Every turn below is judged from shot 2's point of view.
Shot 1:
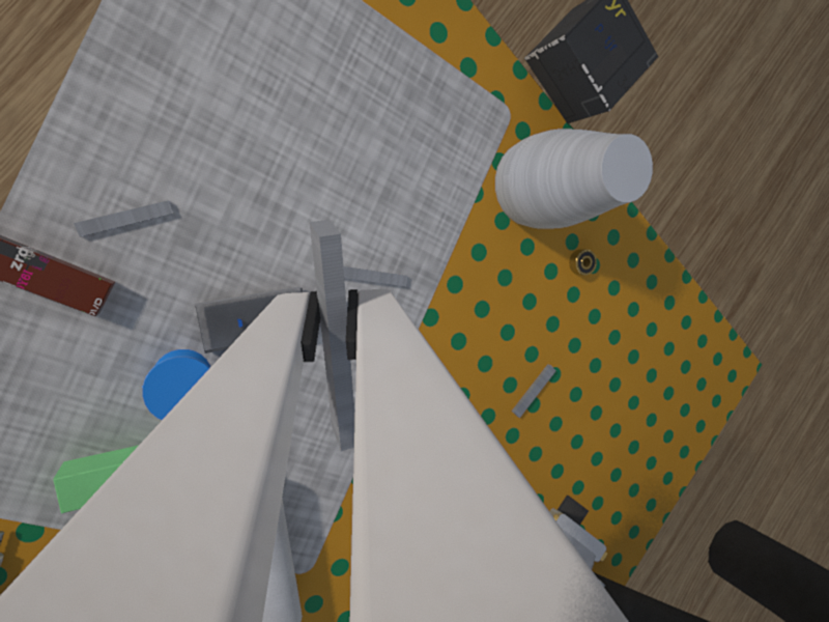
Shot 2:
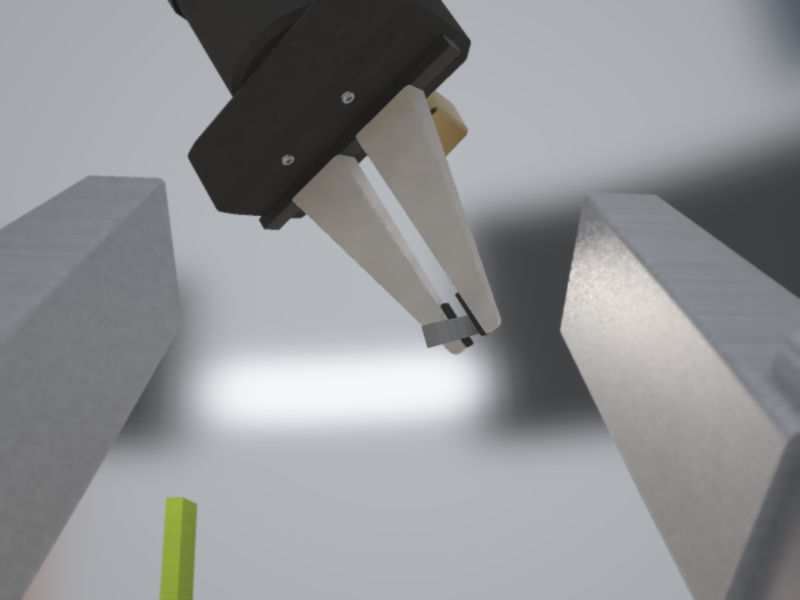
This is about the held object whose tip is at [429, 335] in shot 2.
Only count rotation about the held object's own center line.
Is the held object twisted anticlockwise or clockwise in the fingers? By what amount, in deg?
Clockwise, 18°
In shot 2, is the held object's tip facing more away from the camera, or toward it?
Toward
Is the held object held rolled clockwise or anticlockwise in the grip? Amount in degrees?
Clockwise, 18°
